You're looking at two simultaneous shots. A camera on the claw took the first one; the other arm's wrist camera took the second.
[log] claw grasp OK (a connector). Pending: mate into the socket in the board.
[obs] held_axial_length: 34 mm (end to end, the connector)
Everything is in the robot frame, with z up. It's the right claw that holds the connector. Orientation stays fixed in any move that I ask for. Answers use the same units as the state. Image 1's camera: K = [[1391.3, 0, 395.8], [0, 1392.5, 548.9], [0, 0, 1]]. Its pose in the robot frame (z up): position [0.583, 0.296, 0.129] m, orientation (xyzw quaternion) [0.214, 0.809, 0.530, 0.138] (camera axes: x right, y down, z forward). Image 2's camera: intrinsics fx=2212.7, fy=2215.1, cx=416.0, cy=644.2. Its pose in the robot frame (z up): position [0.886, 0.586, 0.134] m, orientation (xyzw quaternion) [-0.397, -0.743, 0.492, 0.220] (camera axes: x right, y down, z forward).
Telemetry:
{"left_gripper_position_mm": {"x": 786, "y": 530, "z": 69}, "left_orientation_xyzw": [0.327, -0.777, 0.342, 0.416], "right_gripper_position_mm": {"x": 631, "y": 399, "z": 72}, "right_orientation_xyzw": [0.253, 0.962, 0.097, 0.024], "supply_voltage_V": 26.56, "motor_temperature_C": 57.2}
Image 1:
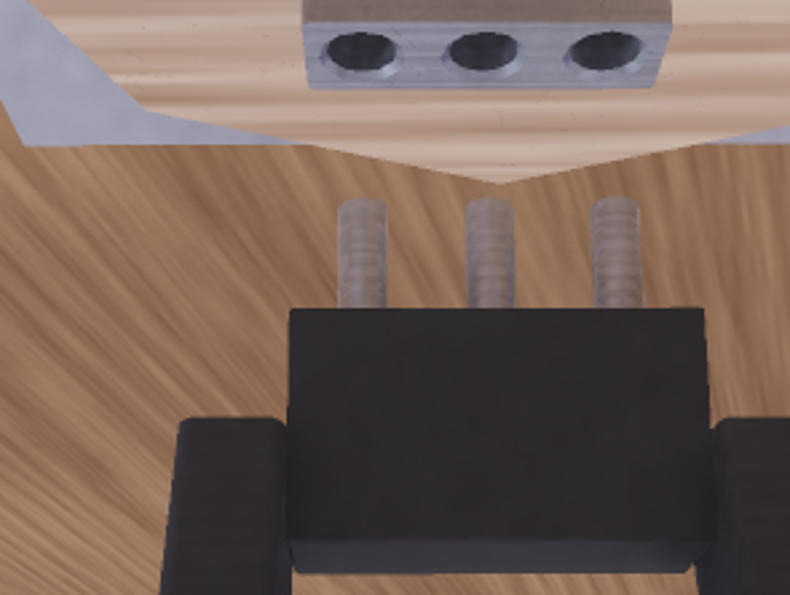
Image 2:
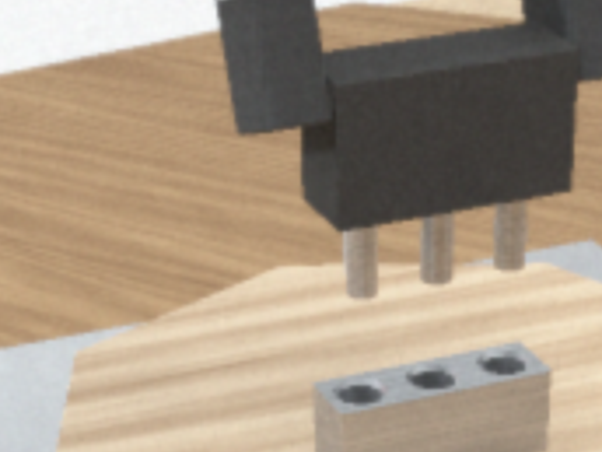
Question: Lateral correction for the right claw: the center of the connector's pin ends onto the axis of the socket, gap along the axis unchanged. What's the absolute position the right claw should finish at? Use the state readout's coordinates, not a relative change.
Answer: {"x": 631, "y": 399, "z": 72}
